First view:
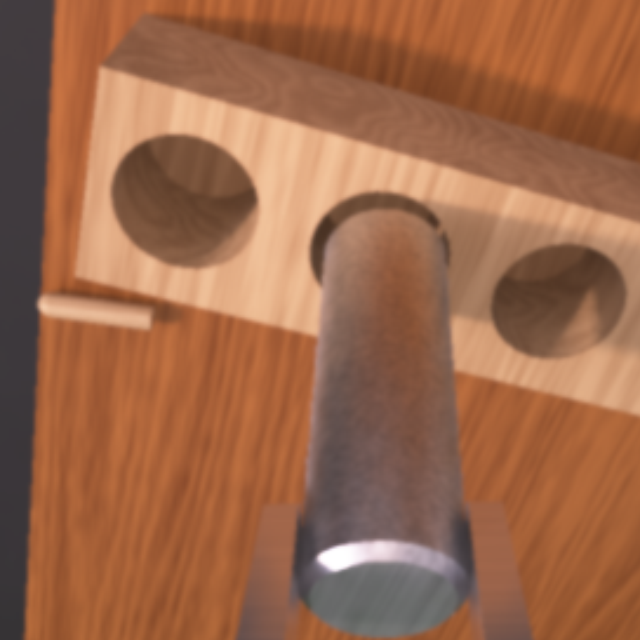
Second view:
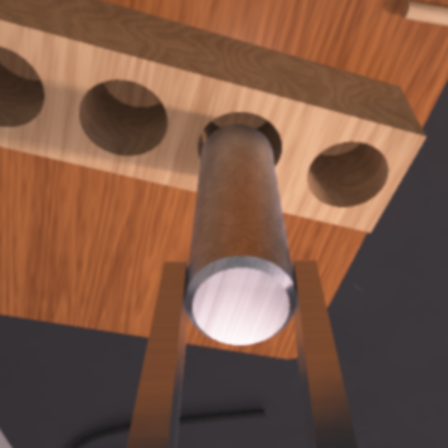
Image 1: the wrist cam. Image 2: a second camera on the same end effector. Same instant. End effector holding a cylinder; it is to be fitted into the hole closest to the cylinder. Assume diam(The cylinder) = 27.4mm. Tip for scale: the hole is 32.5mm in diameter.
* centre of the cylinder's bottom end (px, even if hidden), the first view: (385, 253)
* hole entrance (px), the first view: (379, 256)
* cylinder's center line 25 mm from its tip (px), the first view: (384, 328)
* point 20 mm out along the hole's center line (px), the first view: (380, 301)
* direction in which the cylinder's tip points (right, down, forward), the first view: [0.00, -0.71, 0.71]
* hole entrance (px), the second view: (240, 148)
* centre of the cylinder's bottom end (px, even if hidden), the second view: (236, 155)
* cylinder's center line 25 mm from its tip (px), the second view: (237, 186)
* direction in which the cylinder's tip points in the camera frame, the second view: [-0.03, -0.44, 0.90]
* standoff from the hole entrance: 2.1 mm
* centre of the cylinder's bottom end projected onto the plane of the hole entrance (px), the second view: (236, 152)
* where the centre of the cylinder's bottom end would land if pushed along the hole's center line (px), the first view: (385, 249)
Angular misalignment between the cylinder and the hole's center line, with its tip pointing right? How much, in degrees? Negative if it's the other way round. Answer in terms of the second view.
-1
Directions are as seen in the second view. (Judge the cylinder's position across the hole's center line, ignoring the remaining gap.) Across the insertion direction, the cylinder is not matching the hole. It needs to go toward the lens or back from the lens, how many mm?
Toward the lens, 1.8 mm.
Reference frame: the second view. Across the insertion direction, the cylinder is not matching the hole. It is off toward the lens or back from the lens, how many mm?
Back from the lens, 1.8 mm.
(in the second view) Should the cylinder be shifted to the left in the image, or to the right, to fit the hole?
It should be shifted to the right.
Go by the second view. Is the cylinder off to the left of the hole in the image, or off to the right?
It's off to the left.
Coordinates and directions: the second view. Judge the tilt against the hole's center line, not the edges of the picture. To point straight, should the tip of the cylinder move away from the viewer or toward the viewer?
toward
